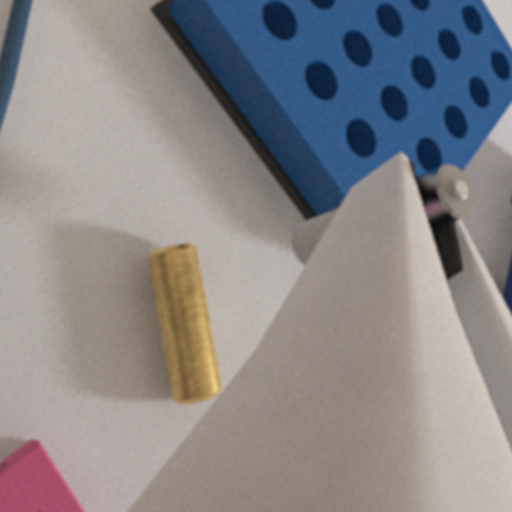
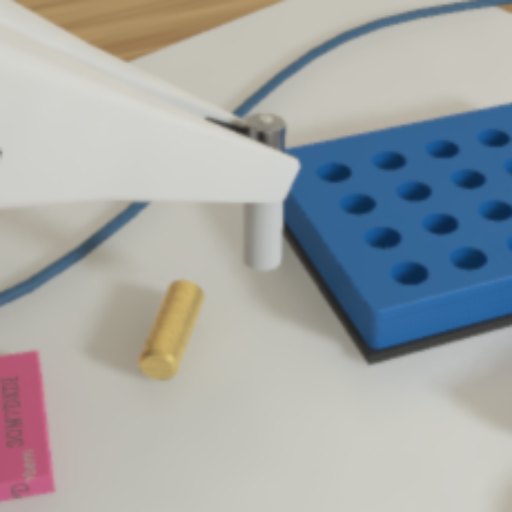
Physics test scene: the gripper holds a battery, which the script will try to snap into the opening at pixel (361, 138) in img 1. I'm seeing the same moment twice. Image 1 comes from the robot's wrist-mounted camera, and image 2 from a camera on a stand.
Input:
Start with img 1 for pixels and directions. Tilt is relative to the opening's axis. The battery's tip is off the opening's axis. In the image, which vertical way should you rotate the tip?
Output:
Up
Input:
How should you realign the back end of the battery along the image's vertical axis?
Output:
Tilt it down
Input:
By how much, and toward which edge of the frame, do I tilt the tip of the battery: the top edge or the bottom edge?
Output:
4° toward the top edge
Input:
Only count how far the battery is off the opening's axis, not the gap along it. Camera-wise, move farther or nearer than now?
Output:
Farther
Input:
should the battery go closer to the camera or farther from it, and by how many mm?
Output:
farther from the camera, 34.5 mm
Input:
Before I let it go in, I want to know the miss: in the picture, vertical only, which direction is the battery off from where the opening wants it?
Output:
Down
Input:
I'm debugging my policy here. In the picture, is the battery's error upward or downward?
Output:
Downward
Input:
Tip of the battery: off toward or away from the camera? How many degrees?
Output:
Toward, 3°
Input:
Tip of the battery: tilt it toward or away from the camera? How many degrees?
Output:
Away, 3°
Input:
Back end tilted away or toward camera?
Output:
away
